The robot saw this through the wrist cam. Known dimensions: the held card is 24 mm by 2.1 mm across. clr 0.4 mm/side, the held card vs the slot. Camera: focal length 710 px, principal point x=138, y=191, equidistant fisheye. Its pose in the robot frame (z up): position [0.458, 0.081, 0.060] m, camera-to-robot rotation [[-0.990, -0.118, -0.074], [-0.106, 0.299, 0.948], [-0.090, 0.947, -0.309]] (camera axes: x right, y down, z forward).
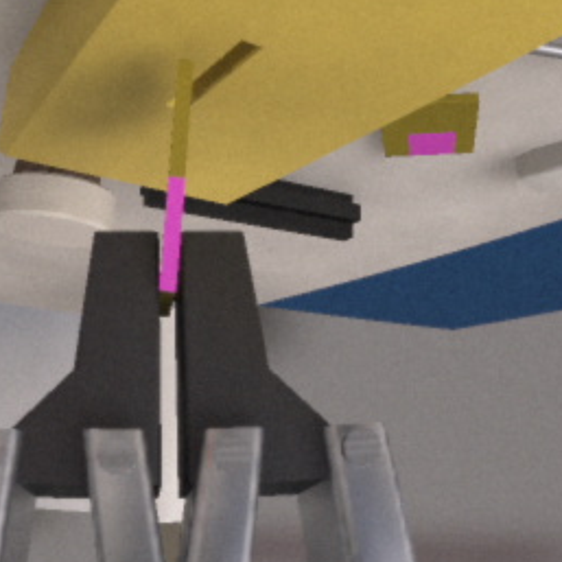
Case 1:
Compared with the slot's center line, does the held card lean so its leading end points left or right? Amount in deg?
0°

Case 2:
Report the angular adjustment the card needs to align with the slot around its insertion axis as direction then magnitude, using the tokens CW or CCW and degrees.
CW 23

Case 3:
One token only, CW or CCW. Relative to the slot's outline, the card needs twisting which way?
CW

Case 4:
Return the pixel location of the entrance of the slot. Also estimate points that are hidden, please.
x=210, y=78

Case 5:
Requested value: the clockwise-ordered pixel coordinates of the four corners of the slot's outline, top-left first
x=168, y=104, x=242, y=42, x=259, y=47, x=183, y=109

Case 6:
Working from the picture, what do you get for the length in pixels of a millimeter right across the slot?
6.5

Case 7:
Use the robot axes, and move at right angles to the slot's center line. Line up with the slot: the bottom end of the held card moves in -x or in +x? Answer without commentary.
-x

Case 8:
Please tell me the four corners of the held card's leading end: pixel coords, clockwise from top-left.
x=178, y=58, x=193, y=59, x=185, y=127, x=172, y=126

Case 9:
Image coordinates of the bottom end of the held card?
x=182, y=96

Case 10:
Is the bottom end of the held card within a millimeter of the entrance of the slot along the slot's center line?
No

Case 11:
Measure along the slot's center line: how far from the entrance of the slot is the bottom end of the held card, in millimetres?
3 mm

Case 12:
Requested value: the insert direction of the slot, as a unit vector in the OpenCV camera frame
[0.09, -0.95, 0.31]

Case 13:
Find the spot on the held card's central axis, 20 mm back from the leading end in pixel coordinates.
x=171, y=222

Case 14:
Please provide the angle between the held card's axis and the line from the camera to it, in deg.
64

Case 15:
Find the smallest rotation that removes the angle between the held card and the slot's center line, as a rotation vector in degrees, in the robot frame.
[0, 0, 0]

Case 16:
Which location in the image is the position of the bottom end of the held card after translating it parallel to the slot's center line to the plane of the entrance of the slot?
x=183, y=76

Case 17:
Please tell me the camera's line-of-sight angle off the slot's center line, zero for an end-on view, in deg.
62

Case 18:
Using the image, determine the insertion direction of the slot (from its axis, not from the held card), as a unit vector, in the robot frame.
[0.00, 0.00, -1.00]

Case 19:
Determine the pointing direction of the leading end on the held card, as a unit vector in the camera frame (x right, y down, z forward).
[0.09, -0.95, 0.30]

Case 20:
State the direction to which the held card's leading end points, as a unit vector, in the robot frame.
[0.00, -0.01, -1.00]
